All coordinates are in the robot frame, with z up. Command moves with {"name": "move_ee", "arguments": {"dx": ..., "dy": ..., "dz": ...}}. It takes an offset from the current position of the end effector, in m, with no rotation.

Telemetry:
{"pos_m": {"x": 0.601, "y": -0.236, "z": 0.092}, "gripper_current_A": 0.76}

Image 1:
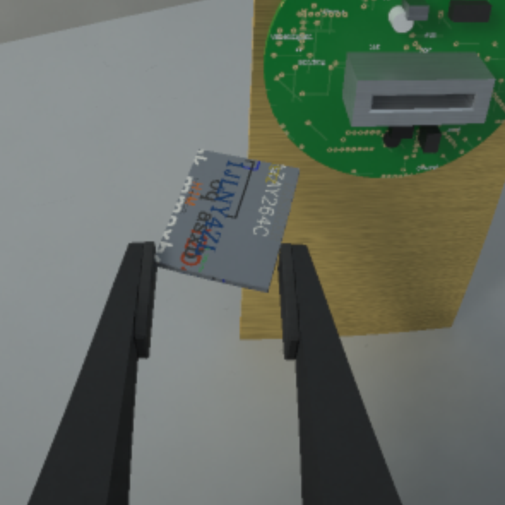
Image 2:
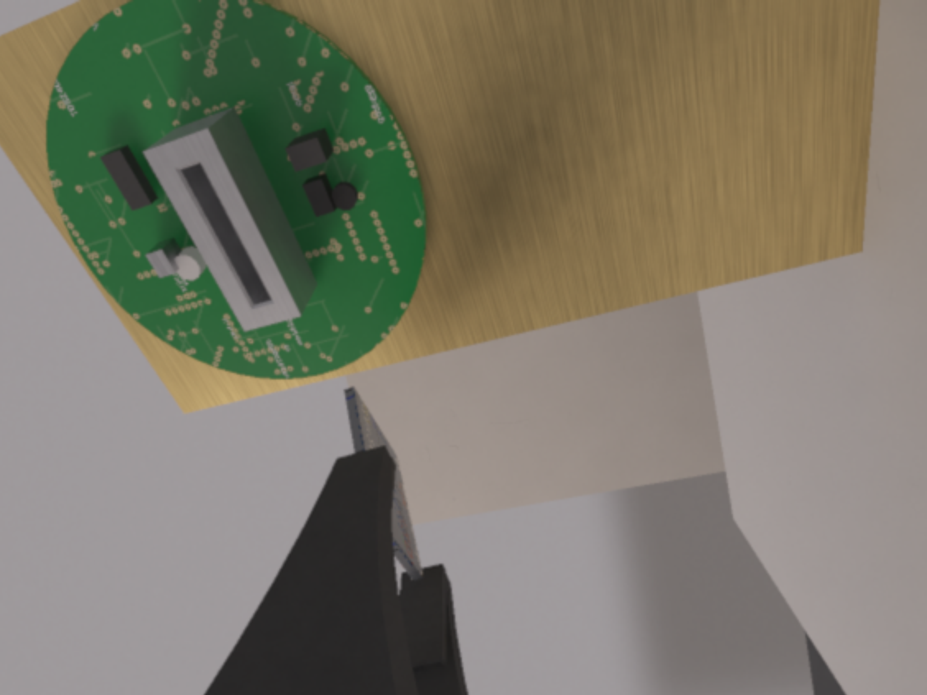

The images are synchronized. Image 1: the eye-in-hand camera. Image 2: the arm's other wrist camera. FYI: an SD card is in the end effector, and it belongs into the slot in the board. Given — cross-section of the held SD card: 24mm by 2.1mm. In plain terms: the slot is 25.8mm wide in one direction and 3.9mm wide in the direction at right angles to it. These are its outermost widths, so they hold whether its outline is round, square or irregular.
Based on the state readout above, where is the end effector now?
{"x": 0.601, "y": -0.236, "z": 0.092}
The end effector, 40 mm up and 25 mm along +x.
{"name": "move_ee", "arguments": {"dx": 0.025, "dy": 0.000, "dz": 0.040}}
